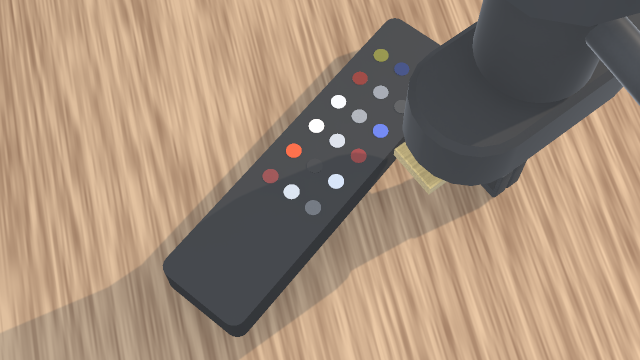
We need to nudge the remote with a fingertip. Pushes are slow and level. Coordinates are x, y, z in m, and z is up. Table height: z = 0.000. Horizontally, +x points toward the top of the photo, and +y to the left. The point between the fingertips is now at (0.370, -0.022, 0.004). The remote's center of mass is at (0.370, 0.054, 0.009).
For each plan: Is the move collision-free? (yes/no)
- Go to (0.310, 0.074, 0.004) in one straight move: no
